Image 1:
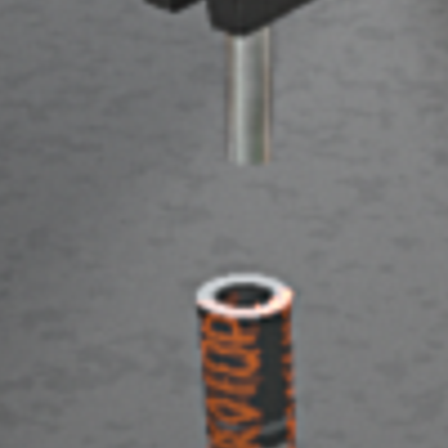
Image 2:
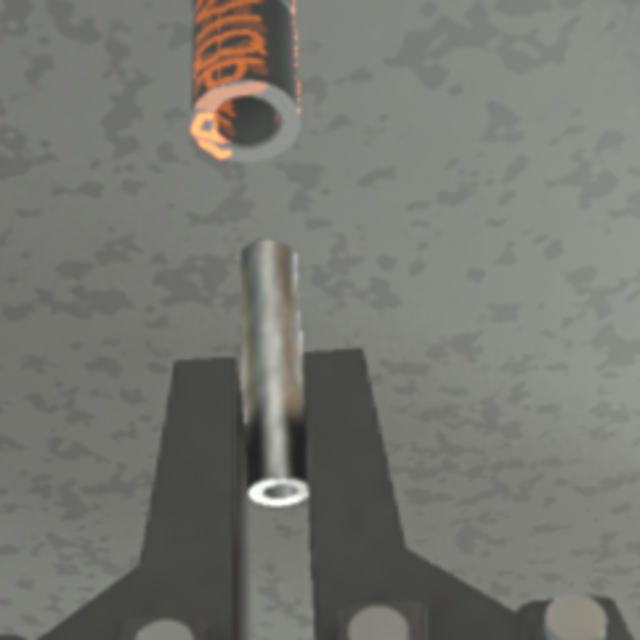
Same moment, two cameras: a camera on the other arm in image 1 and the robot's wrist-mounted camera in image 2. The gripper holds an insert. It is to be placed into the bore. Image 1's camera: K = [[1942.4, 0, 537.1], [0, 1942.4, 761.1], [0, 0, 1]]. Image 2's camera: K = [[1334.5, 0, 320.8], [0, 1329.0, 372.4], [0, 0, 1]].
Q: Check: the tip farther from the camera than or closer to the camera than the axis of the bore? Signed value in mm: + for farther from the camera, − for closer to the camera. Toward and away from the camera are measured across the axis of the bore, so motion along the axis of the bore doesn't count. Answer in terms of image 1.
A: 3.5

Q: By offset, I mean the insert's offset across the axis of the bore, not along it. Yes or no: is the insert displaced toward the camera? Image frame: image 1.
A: No

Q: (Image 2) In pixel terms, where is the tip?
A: (267, 257)

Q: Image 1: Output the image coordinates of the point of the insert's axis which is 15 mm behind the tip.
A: (250, 40)

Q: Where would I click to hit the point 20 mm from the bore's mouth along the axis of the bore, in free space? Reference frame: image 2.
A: (248, 251)

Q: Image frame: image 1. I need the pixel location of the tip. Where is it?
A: (247, 157)

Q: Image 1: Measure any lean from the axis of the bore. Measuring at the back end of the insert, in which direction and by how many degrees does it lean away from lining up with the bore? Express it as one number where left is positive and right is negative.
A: -4°

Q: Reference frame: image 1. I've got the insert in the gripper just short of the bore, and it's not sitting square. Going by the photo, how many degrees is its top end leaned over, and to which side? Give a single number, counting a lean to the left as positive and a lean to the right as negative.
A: -4°

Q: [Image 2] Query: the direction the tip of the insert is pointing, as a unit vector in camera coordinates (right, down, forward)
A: [-0.06, -0.86, 0.50]

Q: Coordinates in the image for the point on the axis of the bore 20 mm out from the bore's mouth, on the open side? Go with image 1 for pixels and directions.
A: (236, 152)

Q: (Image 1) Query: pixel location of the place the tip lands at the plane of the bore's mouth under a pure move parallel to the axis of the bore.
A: (253, 283)

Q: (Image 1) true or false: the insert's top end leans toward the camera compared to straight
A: false

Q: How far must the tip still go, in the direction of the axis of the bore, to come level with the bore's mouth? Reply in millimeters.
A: 18.0 mm

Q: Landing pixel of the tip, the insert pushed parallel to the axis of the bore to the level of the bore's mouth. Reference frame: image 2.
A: (263, 143)

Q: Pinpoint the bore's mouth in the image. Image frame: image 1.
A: (243, 295)

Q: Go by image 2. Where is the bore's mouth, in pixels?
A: (245, 122)

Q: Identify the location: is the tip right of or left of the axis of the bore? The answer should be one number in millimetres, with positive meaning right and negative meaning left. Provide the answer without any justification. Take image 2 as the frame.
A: 1.9

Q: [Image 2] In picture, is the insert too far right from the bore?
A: Yes

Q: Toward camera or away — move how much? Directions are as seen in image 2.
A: 3.3 mm toward the camera.

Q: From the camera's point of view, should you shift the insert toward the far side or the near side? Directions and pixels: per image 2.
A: The near side
